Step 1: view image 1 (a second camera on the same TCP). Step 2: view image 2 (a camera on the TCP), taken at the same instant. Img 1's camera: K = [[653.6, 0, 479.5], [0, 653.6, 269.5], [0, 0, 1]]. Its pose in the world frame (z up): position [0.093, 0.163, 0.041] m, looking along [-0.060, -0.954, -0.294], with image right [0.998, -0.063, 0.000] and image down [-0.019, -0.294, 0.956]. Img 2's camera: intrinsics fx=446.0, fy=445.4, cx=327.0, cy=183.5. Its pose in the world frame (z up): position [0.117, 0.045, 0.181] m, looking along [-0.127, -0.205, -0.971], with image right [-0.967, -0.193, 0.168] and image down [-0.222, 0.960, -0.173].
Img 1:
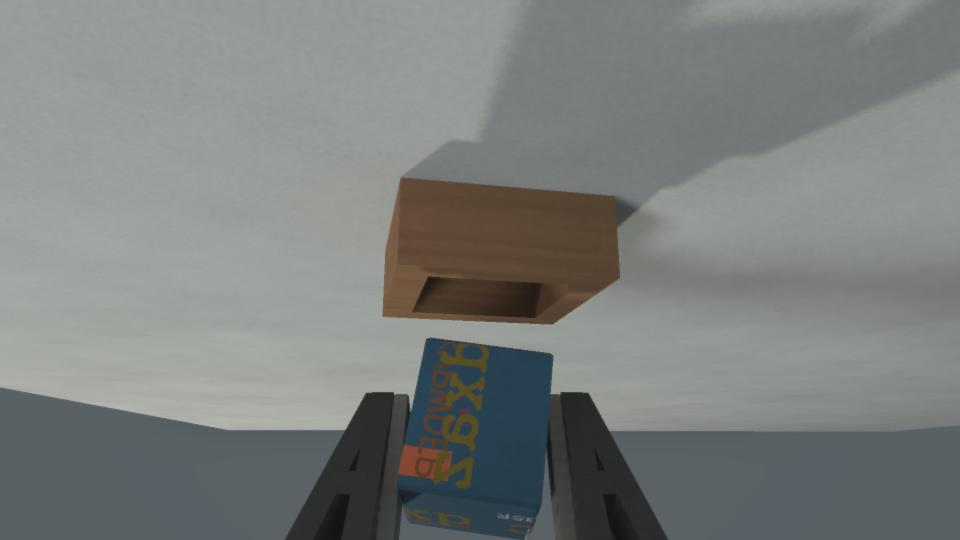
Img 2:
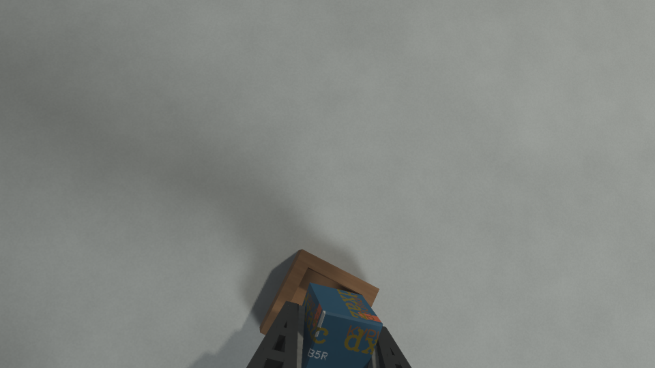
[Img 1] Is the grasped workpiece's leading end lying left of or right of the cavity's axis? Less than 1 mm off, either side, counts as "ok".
ok

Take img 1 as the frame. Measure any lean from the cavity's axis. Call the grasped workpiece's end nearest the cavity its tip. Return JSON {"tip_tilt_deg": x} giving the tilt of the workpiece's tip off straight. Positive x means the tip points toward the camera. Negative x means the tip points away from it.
{"tip_tilt_deg": -18}

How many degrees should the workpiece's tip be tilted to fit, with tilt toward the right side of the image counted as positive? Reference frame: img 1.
-8°

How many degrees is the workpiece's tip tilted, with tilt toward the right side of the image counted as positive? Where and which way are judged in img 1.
8°

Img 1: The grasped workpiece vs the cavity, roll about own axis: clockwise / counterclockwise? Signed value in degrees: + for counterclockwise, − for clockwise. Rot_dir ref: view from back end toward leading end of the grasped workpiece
12

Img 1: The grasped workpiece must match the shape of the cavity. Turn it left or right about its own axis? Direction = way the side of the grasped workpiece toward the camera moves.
Right

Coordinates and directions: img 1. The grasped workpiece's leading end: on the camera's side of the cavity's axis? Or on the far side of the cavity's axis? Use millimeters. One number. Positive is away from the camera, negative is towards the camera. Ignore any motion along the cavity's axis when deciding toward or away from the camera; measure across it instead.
-0.2

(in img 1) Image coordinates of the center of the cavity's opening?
[487, 299]

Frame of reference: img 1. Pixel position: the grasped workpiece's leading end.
[488, 371]

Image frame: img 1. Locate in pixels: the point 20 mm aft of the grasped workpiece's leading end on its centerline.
[470, 495]

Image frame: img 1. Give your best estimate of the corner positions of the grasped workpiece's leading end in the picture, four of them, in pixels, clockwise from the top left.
[430, 337], [549, 352], [538, 401], [435, 387]

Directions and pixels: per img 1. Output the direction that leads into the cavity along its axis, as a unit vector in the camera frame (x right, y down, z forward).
[0.00, -0.96, 0.29]

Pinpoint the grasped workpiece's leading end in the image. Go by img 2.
[327, 314]

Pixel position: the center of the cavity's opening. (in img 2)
[321, 310]

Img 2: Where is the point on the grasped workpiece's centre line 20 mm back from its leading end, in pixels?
[341, 343]

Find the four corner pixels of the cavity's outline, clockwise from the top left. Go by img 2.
[308, 267], [362, 295], [335, 354], [278, 325]

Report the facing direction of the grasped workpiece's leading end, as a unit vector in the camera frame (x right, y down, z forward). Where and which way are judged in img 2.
[-0.21, -0.16, 0.96]

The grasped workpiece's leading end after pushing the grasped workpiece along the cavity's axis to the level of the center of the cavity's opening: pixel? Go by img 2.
[321, 310]

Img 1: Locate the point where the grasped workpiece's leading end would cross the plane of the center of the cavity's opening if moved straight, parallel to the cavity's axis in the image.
[487, 299]

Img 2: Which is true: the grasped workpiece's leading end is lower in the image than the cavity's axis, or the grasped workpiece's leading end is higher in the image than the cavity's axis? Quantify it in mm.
Lower, 0.2 mm
